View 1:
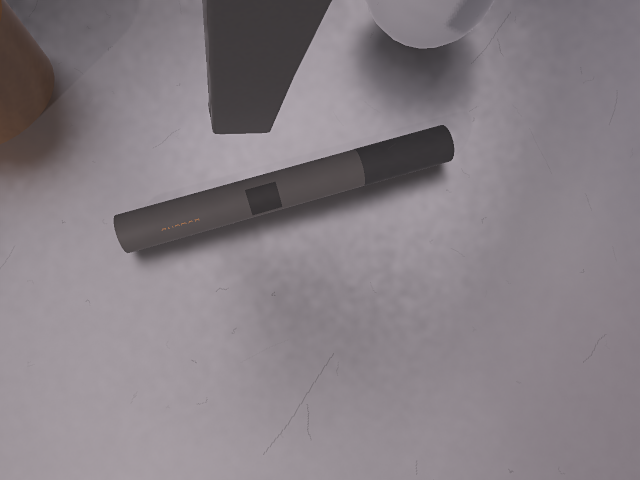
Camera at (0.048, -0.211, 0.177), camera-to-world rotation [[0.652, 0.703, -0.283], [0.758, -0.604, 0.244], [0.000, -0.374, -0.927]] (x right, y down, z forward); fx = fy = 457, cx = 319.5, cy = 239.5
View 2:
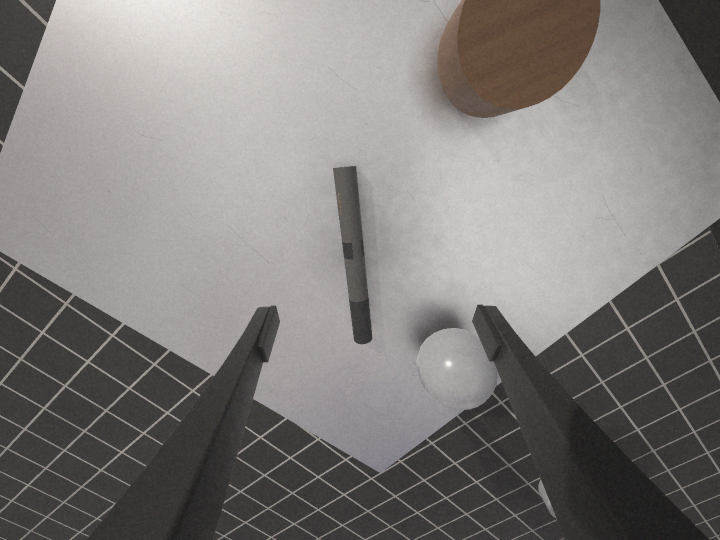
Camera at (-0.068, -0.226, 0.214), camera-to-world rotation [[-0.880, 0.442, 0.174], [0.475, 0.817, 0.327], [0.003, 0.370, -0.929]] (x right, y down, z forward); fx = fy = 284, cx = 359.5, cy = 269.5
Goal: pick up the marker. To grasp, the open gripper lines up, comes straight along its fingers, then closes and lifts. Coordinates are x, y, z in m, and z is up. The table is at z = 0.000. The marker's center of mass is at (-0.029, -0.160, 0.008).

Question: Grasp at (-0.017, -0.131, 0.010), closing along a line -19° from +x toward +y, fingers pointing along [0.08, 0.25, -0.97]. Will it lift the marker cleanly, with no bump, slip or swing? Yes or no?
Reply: Yes
